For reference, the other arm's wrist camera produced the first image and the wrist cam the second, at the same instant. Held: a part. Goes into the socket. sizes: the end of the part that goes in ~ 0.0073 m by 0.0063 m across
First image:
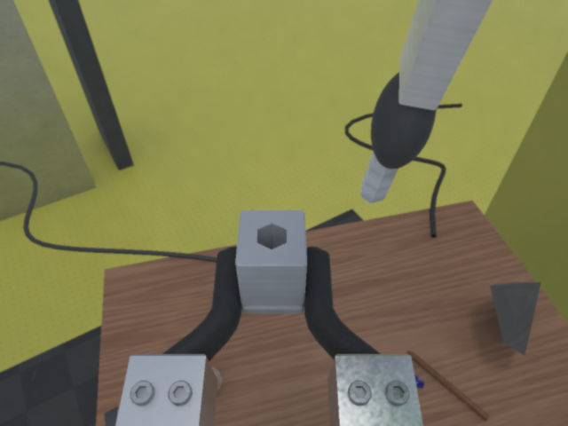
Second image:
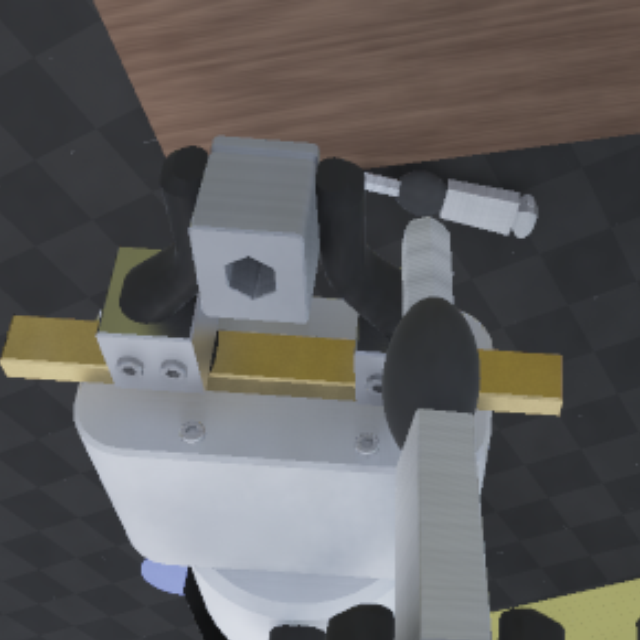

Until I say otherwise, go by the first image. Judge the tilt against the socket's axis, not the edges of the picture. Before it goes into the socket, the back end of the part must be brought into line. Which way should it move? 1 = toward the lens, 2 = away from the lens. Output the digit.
2
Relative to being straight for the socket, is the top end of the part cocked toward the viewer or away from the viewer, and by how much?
Toward the viewer, 6.7°
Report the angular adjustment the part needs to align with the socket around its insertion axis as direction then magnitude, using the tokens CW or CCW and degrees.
CCW 9.4
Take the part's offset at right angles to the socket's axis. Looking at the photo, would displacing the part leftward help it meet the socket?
Yes
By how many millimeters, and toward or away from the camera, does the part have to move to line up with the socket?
16.3 mm toward the camera.
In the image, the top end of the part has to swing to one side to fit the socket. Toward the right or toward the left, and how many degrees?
Toward the left, 5.7°
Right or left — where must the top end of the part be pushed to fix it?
It must be pushed to the left.
